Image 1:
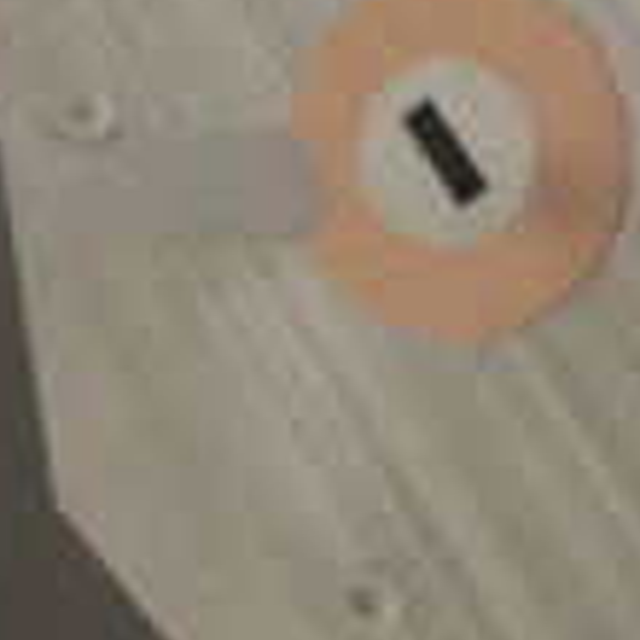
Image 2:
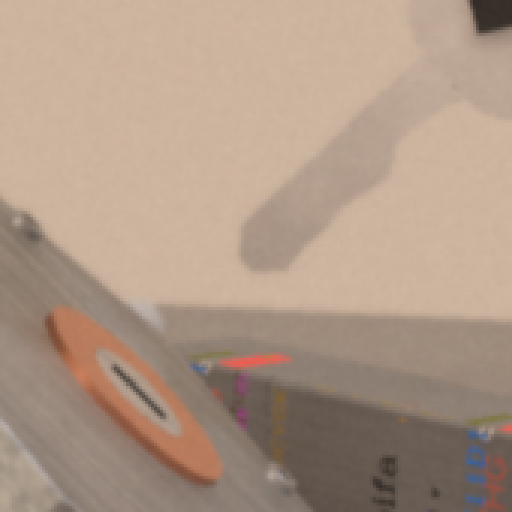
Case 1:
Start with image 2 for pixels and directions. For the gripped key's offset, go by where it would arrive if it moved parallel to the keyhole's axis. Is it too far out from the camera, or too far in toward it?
Too far out from the camera, 1.8 mm.
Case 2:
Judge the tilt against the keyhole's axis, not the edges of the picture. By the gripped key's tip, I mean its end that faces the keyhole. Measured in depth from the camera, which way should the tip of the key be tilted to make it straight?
Away from the camera
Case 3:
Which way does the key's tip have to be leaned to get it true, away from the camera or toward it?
Away
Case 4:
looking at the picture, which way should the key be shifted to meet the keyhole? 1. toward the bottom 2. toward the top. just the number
1
